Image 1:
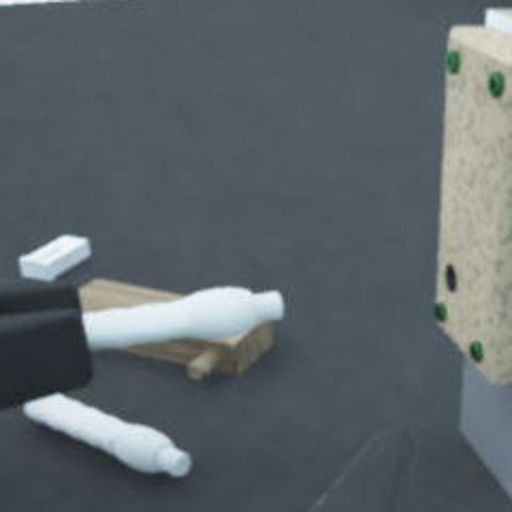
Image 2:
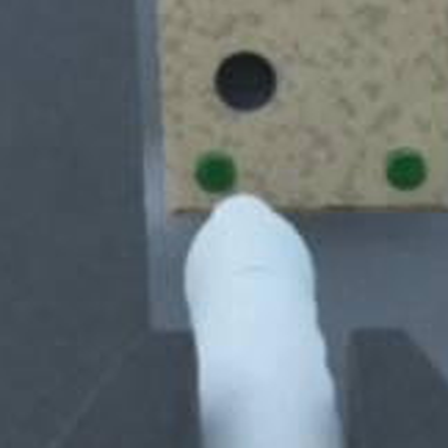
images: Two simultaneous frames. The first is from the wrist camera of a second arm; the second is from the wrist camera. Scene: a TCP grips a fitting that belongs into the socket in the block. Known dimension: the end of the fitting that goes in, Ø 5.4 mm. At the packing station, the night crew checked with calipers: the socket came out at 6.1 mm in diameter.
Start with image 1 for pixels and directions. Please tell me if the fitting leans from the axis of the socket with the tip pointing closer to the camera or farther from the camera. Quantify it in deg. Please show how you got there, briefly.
If it were straight, the fitting would be seen about 79° from end-on
It's seen about 76° from end-on
Its rear end leans 79 - 76 = 3° closer to the camera, so its tip points farther from the camera
=> farther, 3 degrees

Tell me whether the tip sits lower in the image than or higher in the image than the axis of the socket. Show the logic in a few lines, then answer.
Tip at (279, 305), socket at (451, 278)
Gap along the axis ≈ 37.9 mm
Pushed straight in, it lands at (450, 284)
Its miss has a component of 6.1 px down in the image
Scale that way ≈ 4.61 px/mm
Offset = 6.1 / 4.61 = 1.3 mm
=> lower

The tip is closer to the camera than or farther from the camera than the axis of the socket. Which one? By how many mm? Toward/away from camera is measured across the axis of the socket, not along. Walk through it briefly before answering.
Image 1: tip at (279, 305), socket at (451, 278)
Image 2: tip at (242, 224), socket at (245, 81)
Let g be the gap along the axis, d the offset away from image 1's camera, and s the offset downward in image 1
s ≈ 1.3 mm
In image 1 it looks 35.4 mm out along the axis: 0.93 g + 0.37 d = 35.4
In image 2 it looks 0.1 mm across the axis (right is positive): -0.88 d + 0.47 s = 0.1
Solving: g = 37.8 mm, d = 0.6 mm
=> farther, 0.6 mm
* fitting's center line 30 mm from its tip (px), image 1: (124, 327)
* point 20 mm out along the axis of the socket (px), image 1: (363, 288)
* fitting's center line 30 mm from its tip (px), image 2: (263, 385)
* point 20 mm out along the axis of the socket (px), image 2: (243, 141)
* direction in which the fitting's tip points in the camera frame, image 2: [-0.05, -0.39, 0.92]
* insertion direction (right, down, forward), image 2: [0.00, -0.39, 0.92]
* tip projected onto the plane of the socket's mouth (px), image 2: (245, 95)

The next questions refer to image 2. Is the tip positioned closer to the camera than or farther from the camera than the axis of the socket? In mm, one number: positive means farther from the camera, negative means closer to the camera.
1.5

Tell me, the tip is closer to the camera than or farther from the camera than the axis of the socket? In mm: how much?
farther, 1.5 mm

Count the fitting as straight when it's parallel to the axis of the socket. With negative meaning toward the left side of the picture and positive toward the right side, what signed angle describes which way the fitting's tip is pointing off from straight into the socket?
-3°

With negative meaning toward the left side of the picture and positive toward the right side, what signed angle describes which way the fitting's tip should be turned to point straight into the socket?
+3°
